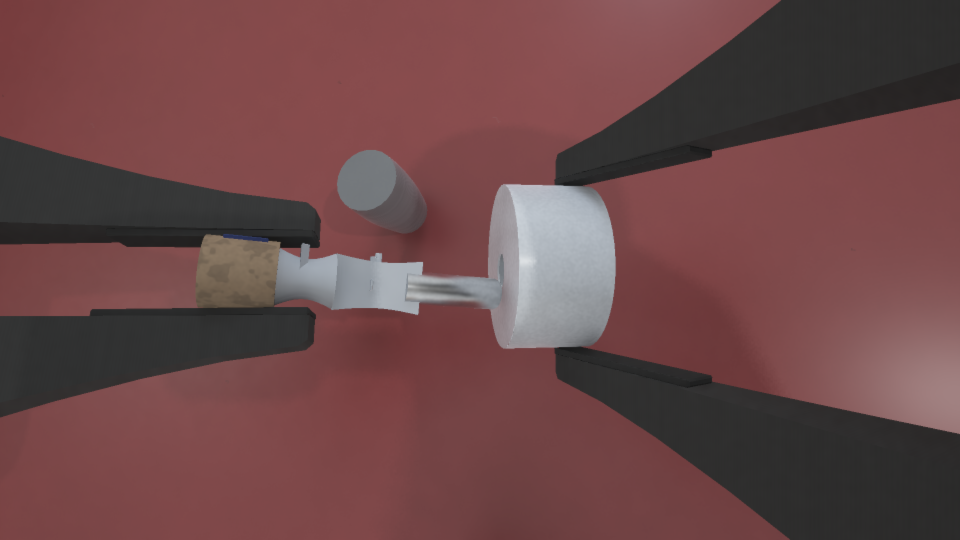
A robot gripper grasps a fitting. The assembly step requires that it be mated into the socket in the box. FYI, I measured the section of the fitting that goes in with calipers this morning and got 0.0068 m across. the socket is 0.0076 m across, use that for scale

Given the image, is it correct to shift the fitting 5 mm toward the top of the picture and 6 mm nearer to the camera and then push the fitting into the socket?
Not yet. That move goes the wrong way. Swing the fitting's back end 5° toward the bottom of the picture and 14° further from the camera, pivoting on its tip. Shift the fitting 5 mm toward the top of the picture and 6 mm further from the camera. Then push it straight in.
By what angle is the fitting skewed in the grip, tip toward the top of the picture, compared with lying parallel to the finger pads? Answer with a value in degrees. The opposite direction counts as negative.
-1
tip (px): (496, 294)
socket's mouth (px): (500, 270)
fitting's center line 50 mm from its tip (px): (244, 274)
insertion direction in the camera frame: [0.99, 0.00, 0.13]
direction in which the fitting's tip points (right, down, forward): [0.92, 0.09, 0.37]
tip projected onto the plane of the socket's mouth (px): (505, 294)
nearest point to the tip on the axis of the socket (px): (491, 270)
